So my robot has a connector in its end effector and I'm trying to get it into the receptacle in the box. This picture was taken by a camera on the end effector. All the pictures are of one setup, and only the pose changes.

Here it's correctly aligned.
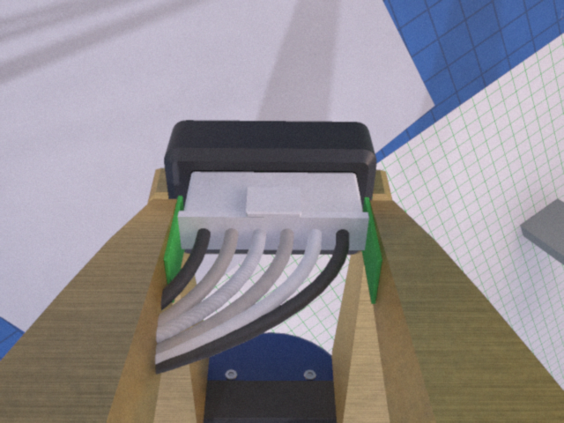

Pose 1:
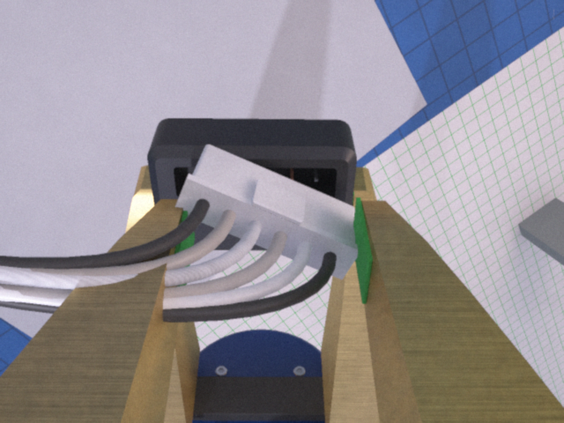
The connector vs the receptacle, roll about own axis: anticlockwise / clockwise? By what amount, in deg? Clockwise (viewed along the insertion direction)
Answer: Clockwise, 23°
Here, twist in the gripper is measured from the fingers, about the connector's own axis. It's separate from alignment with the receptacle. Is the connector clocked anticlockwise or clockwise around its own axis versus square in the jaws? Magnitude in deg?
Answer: Clockwise, 23°
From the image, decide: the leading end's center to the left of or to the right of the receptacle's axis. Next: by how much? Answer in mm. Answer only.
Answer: Right, 5 mm
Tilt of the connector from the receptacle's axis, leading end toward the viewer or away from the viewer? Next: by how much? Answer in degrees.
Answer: Away, 4°
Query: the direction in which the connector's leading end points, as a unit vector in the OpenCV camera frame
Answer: [0.09, -0.54, 0.84]

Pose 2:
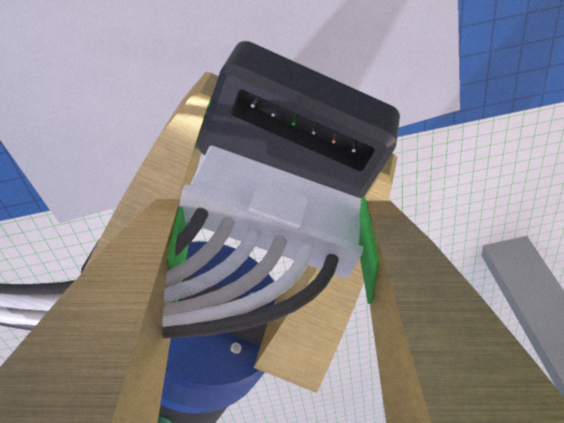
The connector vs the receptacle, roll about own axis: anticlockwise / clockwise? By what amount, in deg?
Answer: Anticlockwise, 4°
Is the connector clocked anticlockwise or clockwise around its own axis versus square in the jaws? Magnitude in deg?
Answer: Clockwise, 15°
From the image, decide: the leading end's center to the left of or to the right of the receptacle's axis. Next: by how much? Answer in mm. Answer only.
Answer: 0 mm
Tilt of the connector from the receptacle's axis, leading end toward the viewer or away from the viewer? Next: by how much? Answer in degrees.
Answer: Away, 1°
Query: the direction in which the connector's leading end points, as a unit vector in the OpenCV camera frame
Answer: [0.20, -0.64, 0.74]

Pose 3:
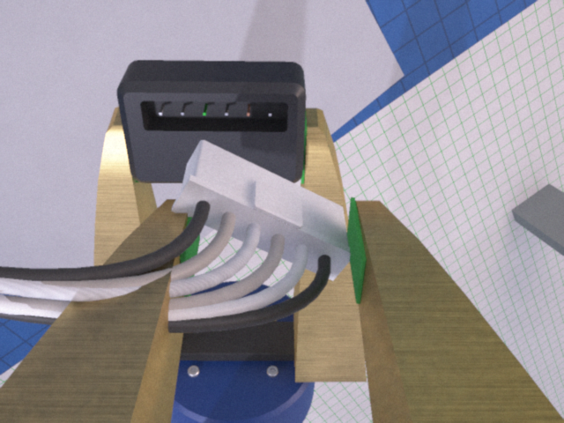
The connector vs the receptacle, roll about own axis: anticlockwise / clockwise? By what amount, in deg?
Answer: Clockwise, 29°
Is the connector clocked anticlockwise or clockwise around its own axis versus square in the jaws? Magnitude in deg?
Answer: Clockwise, 29°
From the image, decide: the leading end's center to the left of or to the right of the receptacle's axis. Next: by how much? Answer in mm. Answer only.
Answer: Right, 15 mm
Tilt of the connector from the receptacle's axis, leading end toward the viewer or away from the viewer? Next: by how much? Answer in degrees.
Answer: Away, 1°
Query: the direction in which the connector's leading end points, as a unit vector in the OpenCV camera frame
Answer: [-0.01, -0.60, 0.80]

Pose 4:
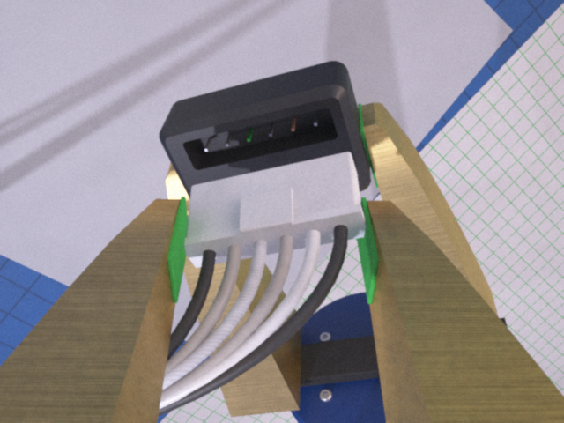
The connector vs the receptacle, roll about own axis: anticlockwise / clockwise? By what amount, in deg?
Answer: Clockwise, 1°
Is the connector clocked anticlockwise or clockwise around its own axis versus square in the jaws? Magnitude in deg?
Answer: Anticlockwise, 18°
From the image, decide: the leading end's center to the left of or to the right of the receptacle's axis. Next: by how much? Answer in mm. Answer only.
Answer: Right, 5 mm
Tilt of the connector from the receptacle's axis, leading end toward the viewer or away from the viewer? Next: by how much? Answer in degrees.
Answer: Toward, 11°
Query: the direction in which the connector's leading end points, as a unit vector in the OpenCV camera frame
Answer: [-0.01, -0.78, 0.63]

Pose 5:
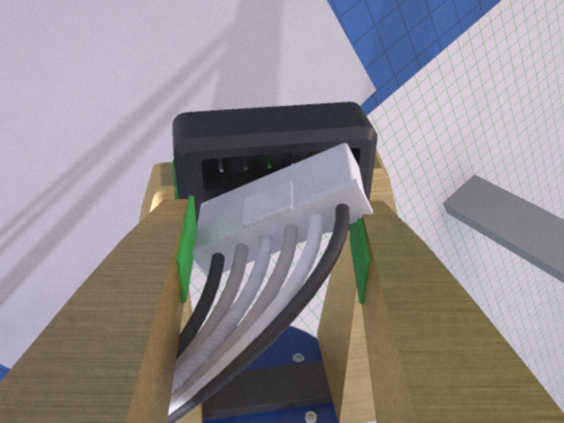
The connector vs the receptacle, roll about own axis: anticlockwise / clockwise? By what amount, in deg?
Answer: Anticlockwise, 27°
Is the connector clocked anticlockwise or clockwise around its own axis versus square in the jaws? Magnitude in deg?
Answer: Anticlockwise, 27°
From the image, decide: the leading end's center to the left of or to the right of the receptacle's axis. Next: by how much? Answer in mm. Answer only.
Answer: Left, 2 mm
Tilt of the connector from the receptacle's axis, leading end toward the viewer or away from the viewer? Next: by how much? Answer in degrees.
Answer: Away, 2°
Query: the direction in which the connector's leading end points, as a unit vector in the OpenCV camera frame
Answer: [-0.01, -0.60, 0.80]

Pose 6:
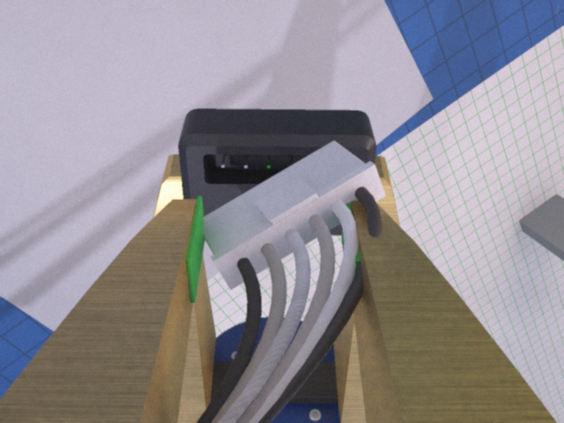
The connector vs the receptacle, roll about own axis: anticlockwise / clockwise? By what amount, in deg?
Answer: Anticlockwise, 22°
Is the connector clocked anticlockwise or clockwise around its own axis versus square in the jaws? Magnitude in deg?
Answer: Anticlockwise, 24°
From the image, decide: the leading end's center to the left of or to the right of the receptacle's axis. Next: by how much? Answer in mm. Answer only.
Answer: Left, 2 mm
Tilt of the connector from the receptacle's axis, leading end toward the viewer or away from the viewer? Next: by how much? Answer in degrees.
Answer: Away, 9°
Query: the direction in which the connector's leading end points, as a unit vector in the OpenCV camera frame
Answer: [-0.38, -0.43, 0.82]

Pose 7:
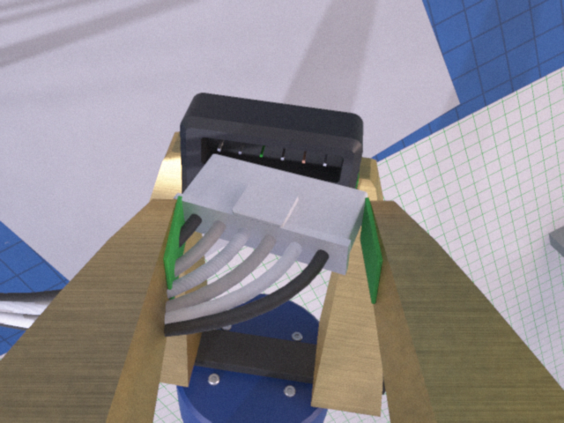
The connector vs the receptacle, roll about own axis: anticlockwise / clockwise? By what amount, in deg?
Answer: Anticlockwise, 4°
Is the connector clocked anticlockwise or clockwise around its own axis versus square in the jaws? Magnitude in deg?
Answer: Anticlockwise, 1°
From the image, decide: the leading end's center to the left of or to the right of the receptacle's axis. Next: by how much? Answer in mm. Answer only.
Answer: Right, 5 mm
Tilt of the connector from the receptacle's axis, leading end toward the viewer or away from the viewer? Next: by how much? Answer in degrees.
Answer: Toward, 7°
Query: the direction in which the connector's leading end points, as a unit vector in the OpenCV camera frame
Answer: [0.37, -0.65, 0.67]
